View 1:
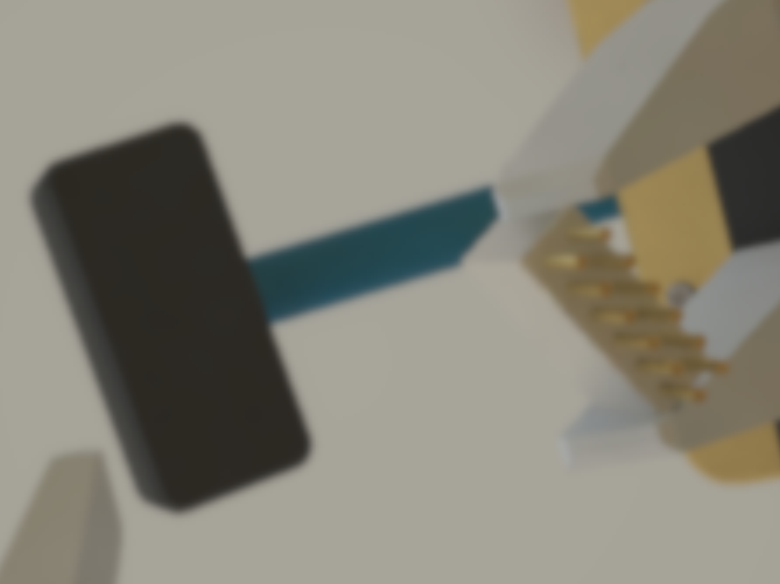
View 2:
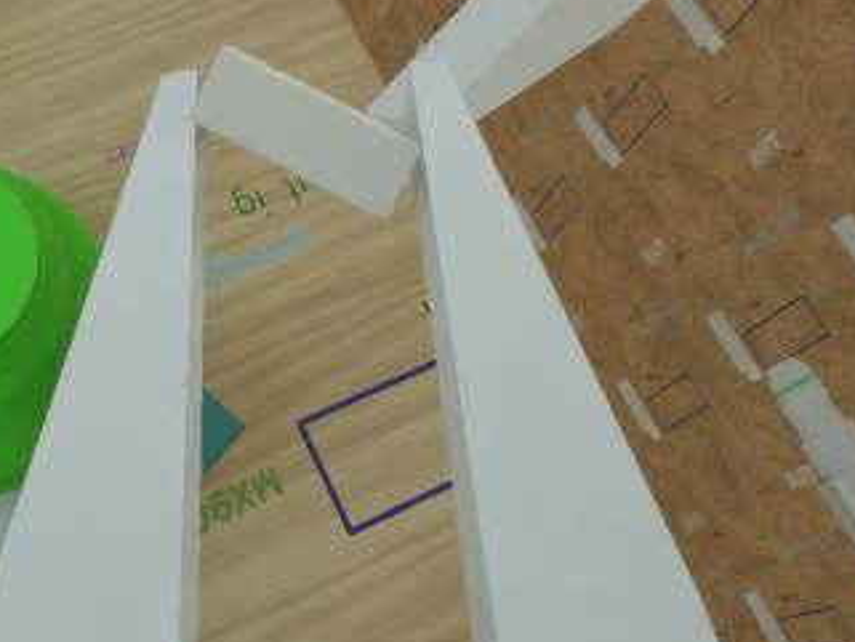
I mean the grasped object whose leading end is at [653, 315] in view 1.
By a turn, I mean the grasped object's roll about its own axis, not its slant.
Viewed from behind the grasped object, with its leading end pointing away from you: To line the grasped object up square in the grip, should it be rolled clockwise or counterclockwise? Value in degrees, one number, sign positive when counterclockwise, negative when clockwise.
30

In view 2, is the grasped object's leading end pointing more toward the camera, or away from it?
away

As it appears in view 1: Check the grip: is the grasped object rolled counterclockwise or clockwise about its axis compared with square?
counterclockwise

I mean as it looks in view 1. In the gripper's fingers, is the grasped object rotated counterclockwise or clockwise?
counterclockwise

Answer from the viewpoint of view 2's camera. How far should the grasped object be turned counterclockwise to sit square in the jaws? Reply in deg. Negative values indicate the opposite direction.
30
